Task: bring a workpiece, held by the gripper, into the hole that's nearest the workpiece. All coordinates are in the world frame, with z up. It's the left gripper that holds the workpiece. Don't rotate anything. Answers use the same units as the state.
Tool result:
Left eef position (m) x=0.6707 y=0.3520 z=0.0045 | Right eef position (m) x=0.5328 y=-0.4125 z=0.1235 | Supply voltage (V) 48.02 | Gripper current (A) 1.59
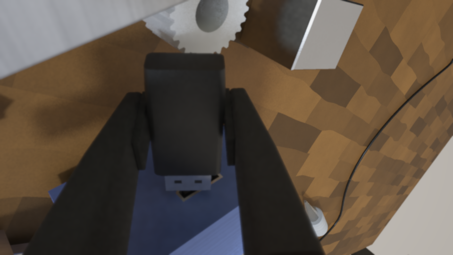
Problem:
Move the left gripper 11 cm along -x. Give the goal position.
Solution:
x=0.5607 y=0.3520 z=0.0045
